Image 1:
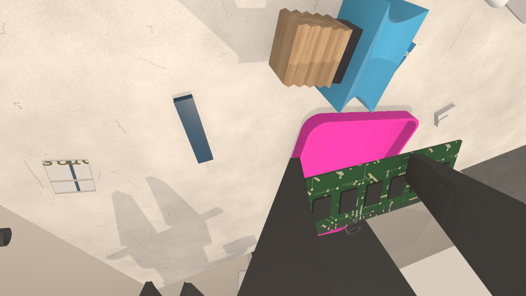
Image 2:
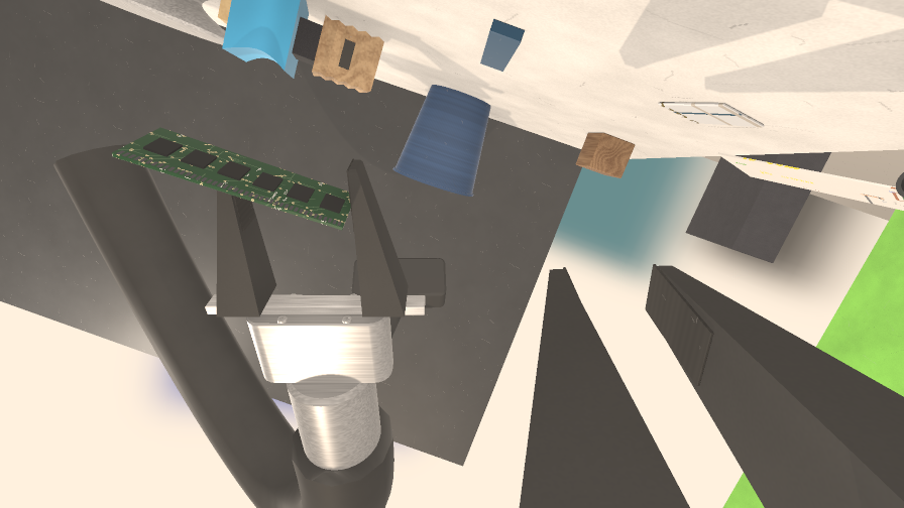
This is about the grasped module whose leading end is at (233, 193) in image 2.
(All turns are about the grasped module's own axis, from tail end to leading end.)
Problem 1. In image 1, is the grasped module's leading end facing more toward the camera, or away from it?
away
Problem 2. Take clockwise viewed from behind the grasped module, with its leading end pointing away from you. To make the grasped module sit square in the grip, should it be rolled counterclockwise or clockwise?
clockwise
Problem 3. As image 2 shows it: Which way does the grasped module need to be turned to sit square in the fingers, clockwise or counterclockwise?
counterclockwise
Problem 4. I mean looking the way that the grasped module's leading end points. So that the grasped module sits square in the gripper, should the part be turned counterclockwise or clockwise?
clockwise
